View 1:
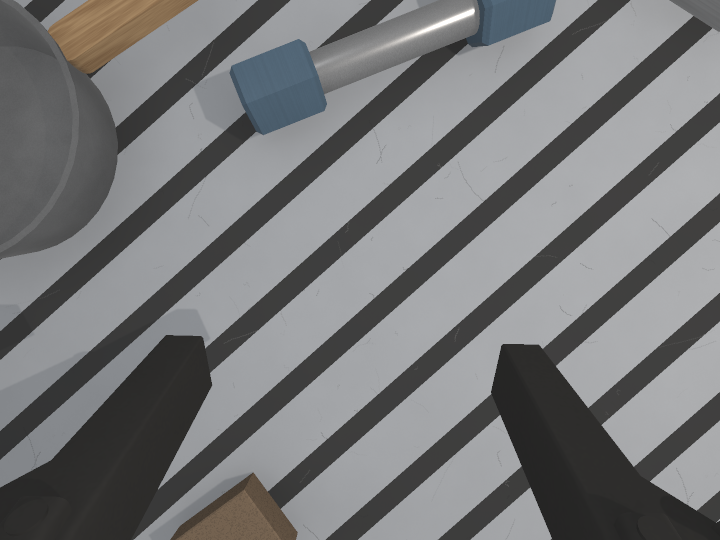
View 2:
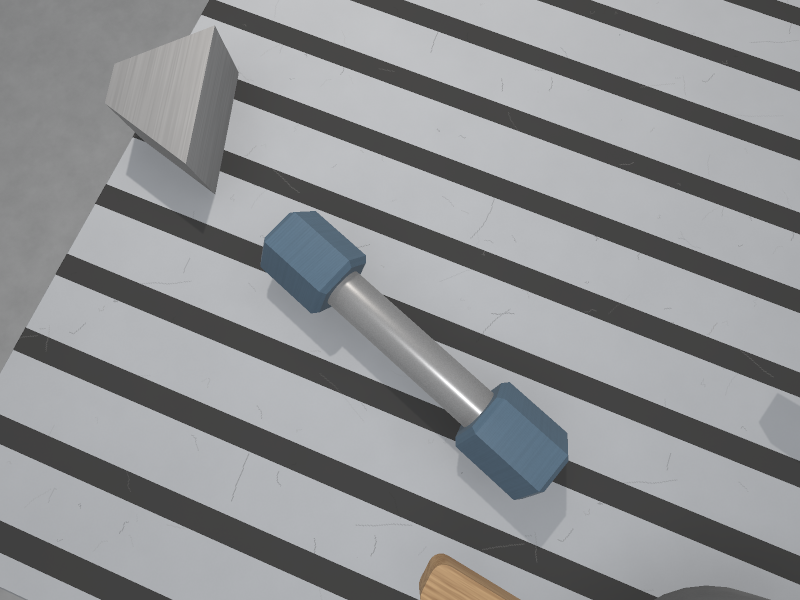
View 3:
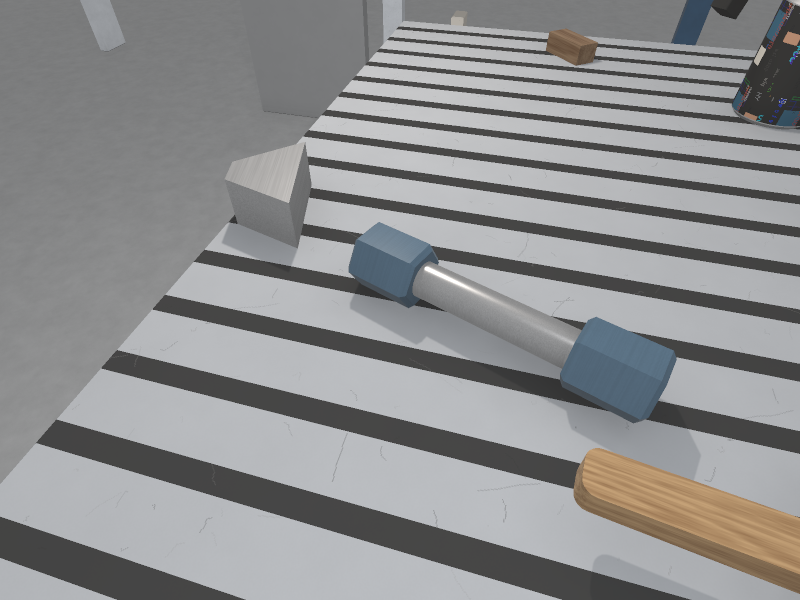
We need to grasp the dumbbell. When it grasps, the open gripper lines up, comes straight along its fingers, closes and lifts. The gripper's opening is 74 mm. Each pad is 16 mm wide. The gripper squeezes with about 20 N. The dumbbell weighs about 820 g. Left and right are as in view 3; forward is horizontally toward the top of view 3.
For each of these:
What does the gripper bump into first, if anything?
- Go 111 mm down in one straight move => Nothing
